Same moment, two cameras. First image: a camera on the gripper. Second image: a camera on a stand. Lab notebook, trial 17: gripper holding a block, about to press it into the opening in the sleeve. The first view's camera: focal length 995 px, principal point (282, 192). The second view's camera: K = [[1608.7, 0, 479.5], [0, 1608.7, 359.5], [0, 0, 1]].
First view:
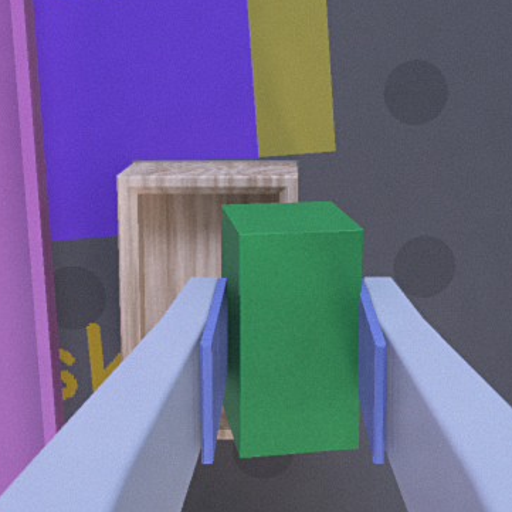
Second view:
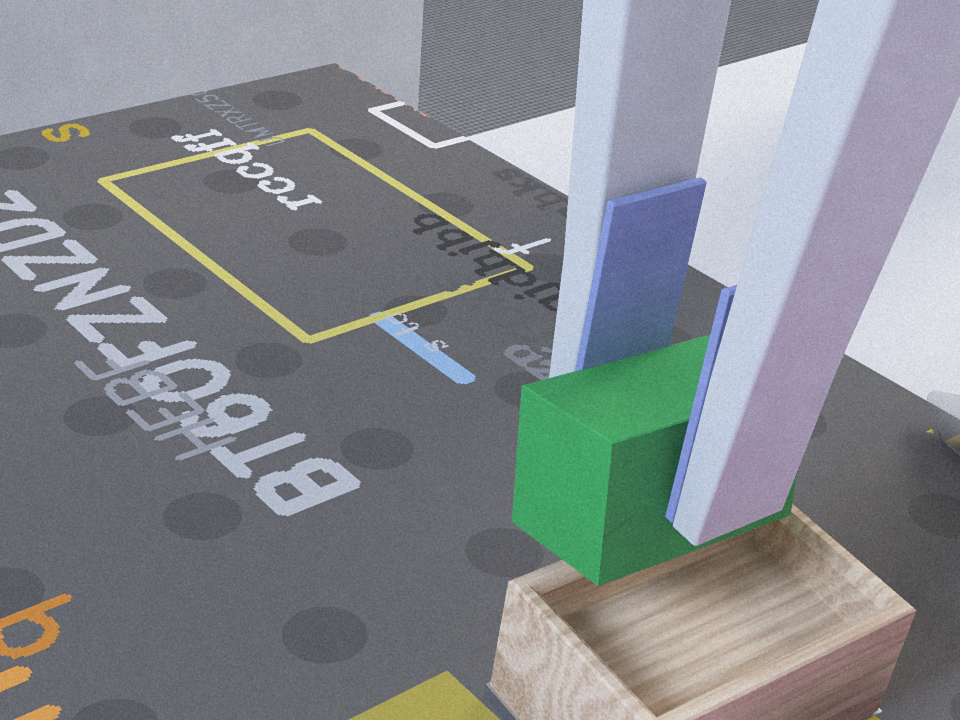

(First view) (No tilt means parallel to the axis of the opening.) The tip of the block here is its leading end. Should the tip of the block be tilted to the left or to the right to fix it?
The tip should be tilted to the right.
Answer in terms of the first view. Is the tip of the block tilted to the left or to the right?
The tip is tilted to the left.
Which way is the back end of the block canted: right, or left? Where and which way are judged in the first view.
It's canted right.
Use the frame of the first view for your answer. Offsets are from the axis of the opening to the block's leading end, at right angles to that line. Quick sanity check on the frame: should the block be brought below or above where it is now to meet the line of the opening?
Below
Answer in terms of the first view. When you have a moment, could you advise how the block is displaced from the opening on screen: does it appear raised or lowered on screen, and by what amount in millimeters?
Raised, 2.9 mm
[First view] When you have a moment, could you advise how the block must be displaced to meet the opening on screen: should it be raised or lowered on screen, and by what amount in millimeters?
Lowered, 2.9 mm
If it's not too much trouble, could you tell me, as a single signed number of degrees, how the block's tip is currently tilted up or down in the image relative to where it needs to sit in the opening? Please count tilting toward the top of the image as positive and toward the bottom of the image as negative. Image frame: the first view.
+3°
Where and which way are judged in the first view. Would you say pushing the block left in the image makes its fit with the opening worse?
No
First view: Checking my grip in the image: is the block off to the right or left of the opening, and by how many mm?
Right, 12.9 mm
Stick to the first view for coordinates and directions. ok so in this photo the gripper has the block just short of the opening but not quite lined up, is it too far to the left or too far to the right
too far to the right
